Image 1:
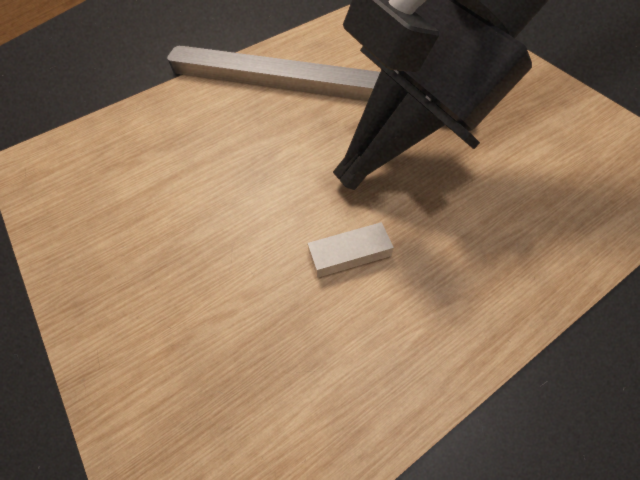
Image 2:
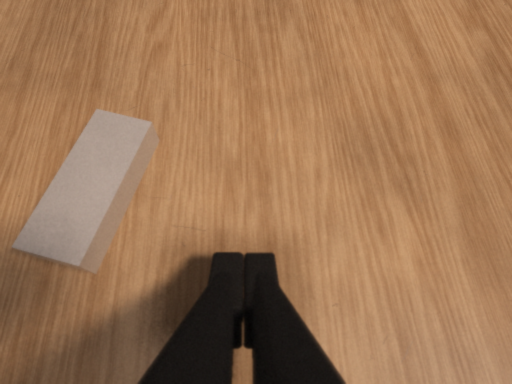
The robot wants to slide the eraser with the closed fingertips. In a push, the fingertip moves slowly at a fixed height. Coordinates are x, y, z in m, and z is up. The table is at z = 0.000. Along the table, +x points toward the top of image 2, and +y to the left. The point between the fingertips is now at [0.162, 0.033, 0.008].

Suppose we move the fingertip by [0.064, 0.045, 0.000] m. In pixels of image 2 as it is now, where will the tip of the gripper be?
[134, 107]

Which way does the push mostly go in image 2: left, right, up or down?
up

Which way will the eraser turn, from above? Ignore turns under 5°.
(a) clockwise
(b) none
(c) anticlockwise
c

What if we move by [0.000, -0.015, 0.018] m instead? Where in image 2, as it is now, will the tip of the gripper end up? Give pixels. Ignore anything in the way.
[300, 257]
